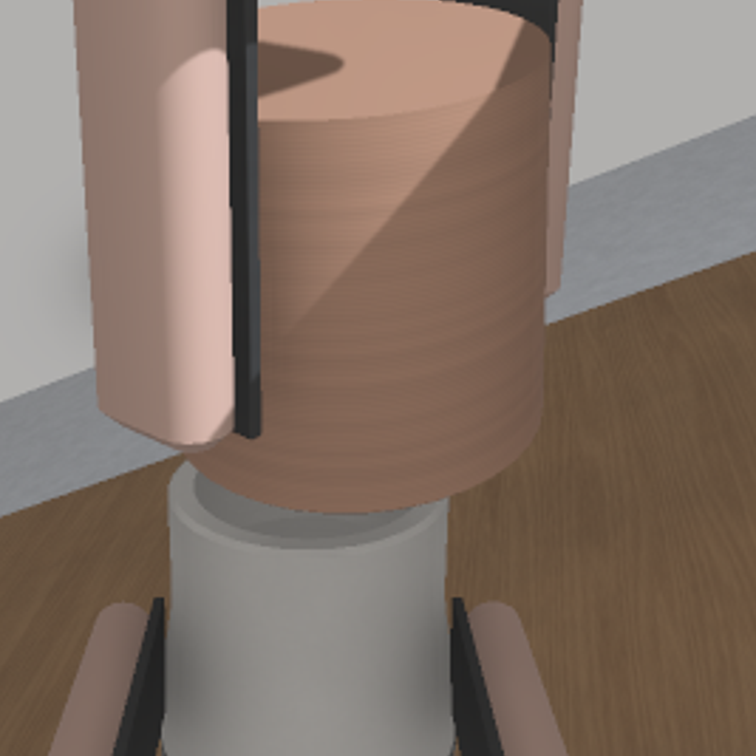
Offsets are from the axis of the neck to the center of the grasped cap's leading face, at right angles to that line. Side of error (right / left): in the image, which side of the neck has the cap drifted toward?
Right
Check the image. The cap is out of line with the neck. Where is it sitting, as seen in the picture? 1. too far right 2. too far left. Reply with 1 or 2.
1
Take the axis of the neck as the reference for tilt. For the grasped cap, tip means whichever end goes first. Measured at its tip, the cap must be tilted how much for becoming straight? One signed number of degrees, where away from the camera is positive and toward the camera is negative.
-7°
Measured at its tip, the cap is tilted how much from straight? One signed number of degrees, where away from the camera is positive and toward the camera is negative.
+7°
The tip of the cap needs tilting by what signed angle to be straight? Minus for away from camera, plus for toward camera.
+7°
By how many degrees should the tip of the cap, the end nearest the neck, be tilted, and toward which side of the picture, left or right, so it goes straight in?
4° to the left
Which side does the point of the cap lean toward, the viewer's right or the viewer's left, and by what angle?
The viewer's right, 4°
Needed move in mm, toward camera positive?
-11 mm
